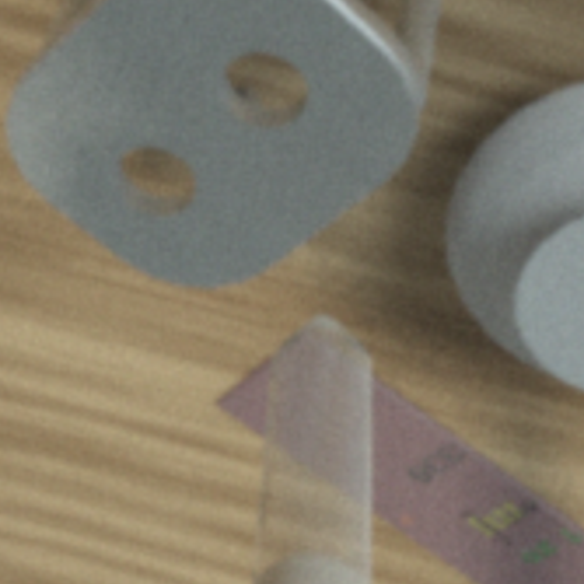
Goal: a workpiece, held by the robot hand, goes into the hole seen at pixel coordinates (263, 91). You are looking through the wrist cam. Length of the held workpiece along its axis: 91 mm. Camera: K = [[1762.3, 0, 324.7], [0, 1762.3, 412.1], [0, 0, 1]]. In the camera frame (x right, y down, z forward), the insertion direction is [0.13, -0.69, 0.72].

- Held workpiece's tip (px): (323, 325)
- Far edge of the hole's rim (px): (256, 127)
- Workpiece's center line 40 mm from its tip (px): (312, 563)
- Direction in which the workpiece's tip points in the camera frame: [0.02, -0.55, 0.84]
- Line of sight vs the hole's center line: 35 degrees
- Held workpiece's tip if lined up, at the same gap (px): (211, 284)
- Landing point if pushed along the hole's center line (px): (361, 128)

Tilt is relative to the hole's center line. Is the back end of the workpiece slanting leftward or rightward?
It slants rightward.

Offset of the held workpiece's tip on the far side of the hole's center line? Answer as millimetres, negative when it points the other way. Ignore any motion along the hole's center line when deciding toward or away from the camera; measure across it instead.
1.9

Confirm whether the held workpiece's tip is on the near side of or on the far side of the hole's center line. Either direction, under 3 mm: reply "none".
none

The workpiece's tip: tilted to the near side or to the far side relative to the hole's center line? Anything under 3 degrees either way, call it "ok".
Far side

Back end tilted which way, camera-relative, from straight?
Toward the camera.
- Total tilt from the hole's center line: 12 degrees
